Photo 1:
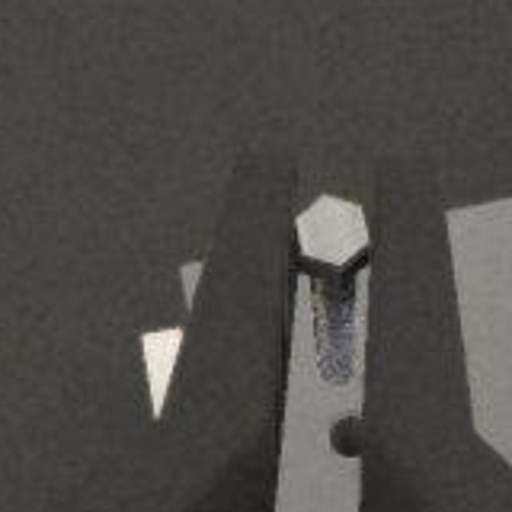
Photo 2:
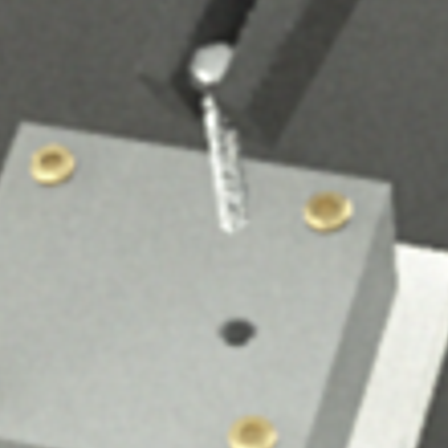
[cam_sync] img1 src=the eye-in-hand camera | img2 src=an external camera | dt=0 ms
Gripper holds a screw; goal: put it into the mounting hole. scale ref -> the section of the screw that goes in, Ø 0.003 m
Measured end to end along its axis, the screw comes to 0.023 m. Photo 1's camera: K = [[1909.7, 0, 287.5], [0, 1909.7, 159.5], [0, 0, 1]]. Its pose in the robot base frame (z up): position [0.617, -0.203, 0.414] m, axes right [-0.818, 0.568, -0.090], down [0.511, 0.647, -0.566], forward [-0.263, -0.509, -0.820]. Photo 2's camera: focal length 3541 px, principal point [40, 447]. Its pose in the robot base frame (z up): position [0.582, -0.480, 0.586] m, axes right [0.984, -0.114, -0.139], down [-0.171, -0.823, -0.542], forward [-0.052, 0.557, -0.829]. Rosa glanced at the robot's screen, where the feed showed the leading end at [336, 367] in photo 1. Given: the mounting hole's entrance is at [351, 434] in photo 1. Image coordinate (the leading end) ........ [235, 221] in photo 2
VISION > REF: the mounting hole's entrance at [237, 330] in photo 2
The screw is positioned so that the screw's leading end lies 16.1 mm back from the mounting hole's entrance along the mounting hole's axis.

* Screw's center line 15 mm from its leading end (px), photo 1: [333, 281]
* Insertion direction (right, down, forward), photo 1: [0.09, 0.57, 0.82]
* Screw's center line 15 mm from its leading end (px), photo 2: [222, 116]
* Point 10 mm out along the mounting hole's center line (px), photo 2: [228, 275]
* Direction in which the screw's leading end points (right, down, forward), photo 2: [0.13, 0.65, 0.75]
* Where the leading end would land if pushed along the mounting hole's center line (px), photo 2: [249, 311]
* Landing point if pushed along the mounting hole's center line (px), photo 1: [350, 466]

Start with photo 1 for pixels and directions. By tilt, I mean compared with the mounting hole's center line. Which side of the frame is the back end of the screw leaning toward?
Right

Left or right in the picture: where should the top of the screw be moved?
Left

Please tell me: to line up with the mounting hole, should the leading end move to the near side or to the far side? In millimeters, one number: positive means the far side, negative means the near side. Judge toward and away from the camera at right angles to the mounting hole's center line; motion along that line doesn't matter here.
2.7

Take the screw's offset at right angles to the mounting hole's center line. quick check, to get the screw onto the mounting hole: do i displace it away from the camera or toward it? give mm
away from the camera, 2.7 mm

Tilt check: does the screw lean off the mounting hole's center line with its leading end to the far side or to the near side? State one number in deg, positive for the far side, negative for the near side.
7.4
